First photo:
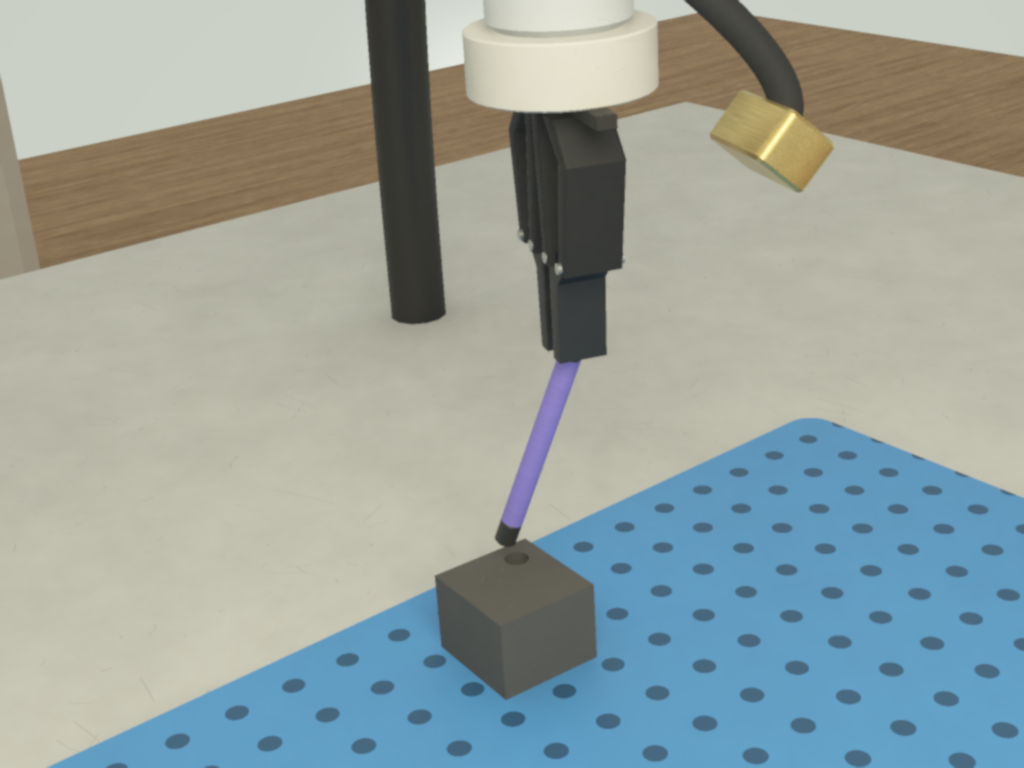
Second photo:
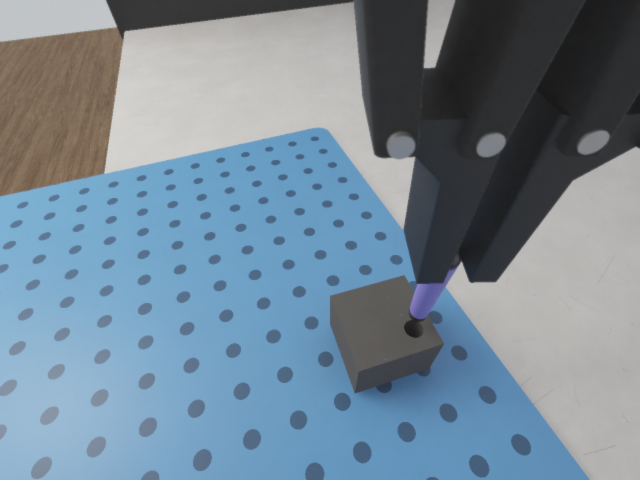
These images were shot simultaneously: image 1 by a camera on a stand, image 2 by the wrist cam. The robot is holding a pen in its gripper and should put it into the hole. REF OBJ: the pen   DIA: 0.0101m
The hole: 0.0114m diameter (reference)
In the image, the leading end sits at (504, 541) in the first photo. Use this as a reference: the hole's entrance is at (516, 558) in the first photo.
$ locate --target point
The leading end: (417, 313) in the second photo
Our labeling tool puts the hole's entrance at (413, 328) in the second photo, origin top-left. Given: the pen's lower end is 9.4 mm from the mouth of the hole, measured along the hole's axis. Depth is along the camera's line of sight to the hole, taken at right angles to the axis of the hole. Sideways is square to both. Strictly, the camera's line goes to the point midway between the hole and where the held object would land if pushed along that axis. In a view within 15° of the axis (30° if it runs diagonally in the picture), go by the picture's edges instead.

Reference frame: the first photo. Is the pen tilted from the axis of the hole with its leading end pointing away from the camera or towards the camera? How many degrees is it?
away, 4°
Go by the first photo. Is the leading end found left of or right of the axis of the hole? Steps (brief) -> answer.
Leading end at (504, 541), hole at (516, 558)
Gap along the axis ≈ 9.4 mm
Pushed straight in, it lands at (505, 559)
Its miss has a component of 10.8 px left
Scale that way ≈ 2.18 px/mm
Offset = 10.8 / 2.18 = 5.0 mm
Answer: left
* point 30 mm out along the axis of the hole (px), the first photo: (512, 501)
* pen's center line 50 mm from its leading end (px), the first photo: (536, 450)
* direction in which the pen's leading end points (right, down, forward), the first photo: [-0.29, 0.85, 0.45]
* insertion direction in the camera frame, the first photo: [0.06, 0.91, 0.41]
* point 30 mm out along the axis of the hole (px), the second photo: (424, 302)
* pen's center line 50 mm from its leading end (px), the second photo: (427, 292)
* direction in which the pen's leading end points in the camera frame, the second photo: [0.18, 0.39, 0.90]
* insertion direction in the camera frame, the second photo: [0.02, 0.66, 0.75]
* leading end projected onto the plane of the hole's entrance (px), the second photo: (414, 321)
